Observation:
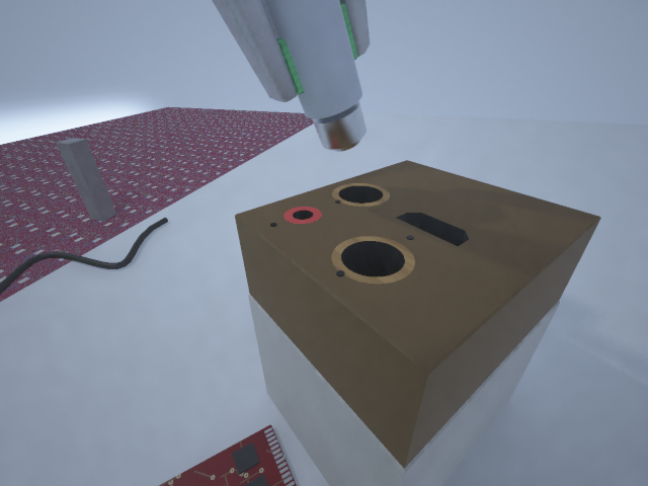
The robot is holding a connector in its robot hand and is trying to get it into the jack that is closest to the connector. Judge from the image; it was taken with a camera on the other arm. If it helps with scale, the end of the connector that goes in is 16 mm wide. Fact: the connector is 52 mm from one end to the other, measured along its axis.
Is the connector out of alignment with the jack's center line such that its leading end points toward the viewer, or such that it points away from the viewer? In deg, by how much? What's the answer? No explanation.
away, 14 deg

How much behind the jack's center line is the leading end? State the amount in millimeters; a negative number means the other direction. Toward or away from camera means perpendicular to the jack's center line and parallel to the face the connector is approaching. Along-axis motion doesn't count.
1

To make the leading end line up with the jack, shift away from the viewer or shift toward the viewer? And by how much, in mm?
toward, 1 mm
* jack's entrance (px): (360, 194)
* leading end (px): (345, 142)
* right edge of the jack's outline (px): (383, 194)
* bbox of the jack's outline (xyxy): [338, 185, 382, 203]
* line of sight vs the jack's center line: 67 deg
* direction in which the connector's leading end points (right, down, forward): [0.33, 0.67, 0.66]
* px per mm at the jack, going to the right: 2.7
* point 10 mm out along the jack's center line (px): (361, 167)
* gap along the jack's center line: 19 mm
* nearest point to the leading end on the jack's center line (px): (363, 143)
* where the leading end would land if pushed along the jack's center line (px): (344, 192)
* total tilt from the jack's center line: 22 deg
